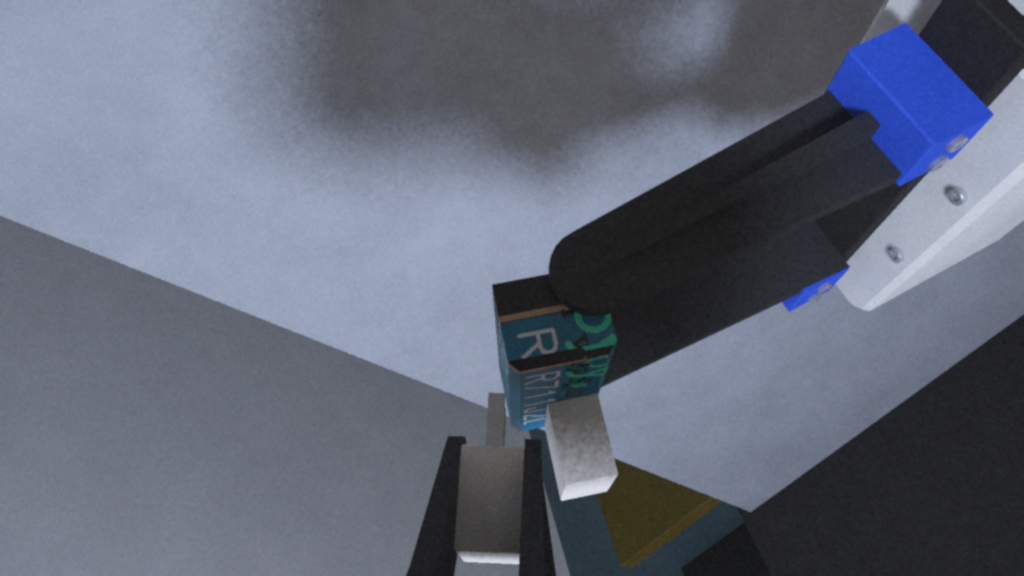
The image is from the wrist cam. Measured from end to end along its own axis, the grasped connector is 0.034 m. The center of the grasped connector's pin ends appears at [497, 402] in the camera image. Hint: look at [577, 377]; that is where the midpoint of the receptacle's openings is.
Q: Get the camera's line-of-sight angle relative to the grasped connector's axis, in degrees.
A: 74
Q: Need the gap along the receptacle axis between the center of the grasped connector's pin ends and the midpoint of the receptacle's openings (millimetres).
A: 2.1
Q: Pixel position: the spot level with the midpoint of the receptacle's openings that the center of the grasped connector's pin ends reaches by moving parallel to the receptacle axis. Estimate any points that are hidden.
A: [496, 393]
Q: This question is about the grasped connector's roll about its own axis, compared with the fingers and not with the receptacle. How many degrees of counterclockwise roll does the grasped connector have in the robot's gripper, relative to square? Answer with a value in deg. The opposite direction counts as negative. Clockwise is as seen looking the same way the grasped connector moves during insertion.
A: 0
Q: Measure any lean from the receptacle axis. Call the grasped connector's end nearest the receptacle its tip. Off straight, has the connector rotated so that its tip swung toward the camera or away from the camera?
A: Away from the camera
